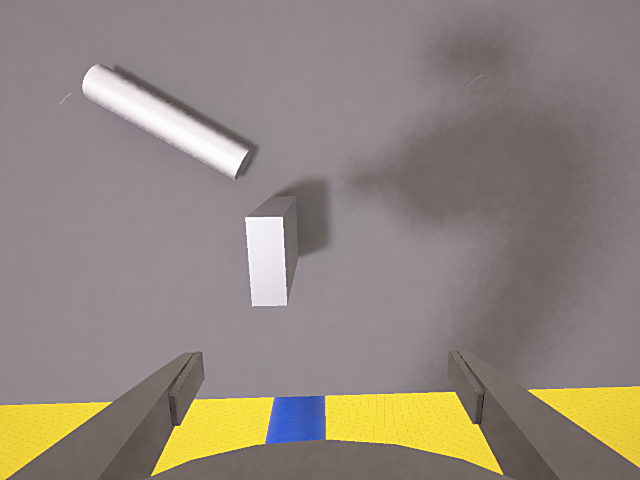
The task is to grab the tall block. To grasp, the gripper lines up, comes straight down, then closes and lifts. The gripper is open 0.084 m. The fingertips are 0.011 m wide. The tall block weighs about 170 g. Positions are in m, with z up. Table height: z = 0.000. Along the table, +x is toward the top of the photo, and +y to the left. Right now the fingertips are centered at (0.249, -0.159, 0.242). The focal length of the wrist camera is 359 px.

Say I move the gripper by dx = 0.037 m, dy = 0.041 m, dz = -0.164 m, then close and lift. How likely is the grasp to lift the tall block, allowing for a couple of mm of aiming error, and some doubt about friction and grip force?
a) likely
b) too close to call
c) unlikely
b

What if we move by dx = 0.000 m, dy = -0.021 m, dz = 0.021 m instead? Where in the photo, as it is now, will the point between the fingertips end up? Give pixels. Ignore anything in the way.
(397, 406)

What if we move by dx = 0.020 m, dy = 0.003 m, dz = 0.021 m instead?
(314, 340)

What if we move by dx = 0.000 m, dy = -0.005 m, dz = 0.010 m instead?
(341, 381)

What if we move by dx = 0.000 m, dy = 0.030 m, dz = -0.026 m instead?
(253, 328)
